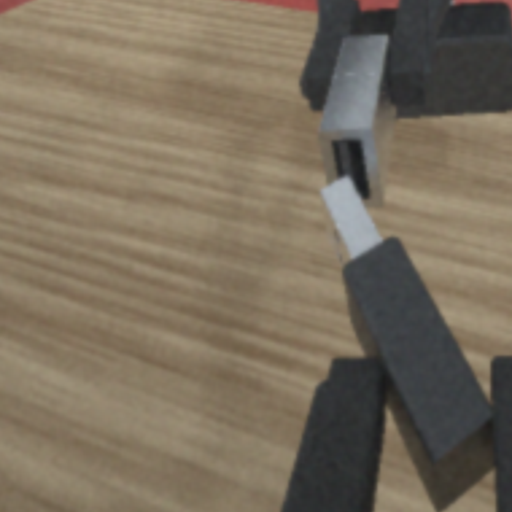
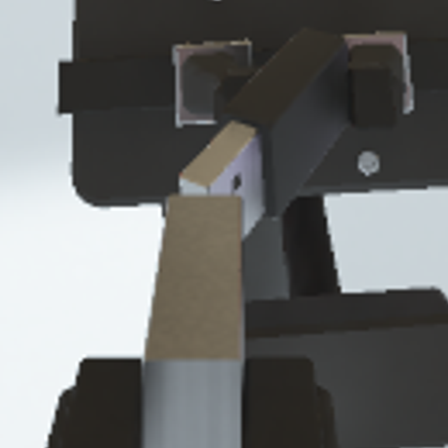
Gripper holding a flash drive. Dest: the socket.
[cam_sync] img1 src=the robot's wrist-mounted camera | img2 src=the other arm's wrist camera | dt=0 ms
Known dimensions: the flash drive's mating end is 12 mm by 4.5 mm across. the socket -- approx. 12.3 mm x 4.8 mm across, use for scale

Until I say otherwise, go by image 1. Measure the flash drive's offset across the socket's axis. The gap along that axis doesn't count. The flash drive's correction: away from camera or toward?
Toward the camera.
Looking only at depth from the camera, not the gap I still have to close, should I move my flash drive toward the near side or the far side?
Toward the near side.
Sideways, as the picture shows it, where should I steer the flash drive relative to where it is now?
Further right
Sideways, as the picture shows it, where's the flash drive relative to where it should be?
Too far left
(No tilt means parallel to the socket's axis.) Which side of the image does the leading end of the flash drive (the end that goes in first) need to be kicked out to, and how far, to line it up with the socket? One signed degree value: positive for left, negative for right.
-33°
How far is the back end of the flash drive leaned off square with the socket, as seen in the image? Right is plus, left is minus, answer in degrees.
33°
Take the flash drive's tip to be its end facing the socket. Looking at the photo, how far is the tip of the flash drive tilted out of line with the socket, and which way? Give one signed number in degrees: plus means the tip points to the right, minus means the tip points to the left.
-33°
